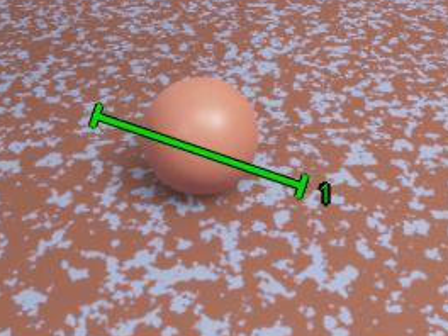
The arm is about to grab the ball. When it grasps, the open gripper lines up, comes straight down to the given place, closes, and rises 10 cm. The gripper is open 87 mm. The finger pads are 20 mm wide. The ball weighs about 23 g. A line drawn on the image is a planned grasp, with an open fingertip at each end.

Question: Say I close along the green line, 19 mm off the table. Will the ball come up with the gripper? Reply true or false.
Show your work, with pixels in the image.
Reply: Open fingertips: [96, 115] and [301, 186]
Way in: clear.
The fingers overlap it by 22 mm from their tips.
Width at the pads: 41 mm
Once gripped, the pads press on it head-on.
Weight: about 23 g
Center of mass: [200, 135], 7 mm horizontally from the middle of where it's gripped
The pads can hold that.
Answer: true
